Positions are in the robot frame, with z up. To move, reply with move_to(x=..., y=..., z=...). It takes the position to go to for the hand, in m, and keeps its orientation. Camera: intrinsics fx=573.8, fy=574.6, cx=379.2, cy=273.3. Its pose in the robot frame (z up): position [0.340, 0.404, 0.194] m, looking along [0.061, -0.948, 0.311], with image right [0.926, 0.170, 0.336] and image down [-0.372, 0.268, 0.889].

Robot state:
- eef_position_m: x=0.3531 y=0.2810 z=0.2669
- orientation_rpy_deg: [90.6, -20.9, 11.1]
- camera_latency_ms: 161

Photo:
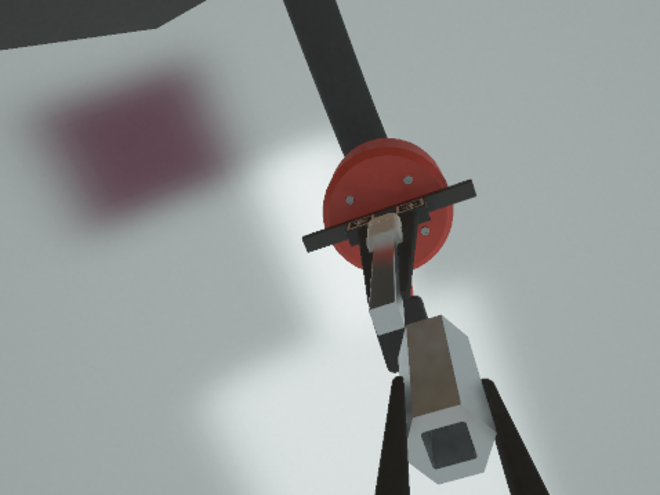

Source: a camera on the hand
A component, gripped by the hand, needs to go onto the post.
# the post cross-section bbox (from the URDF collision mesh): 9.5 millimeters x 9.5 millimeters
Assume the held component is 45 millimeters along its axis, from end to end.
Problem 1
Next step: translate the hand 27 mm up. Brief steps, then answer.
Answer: Now at x=0.3531 y=0.2810 z=0.2669
Move by x=0.0000 y=0.0000 z=0.0270
x: 0.3531 + 0.0000 = 0.3531
y: 0.2810 + 0.0000 = 0.2810
z: 0.2669 + 0.0270 = 0.2939
So: move_to(x=0.3531, y=0.2810, z=0.2939)
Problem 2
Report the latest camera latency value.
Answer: 161 ms
